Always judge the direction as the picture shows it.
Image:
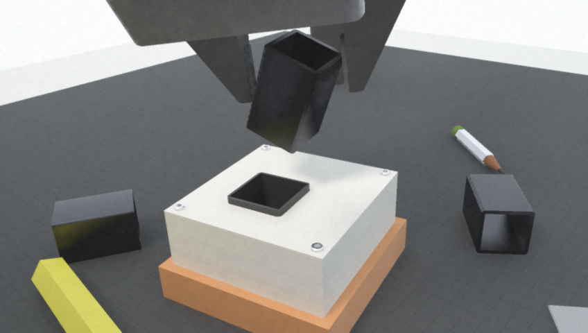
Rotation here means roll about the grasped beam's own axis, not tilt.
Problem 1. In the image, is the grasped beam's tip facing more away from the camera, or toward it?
away

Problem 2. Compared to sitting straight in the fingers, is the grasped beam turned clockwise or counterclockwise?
clockwise

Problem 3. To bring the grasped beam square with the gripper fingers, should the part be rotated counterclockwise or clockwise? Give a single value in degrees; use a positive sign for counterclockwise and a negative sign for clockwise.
28
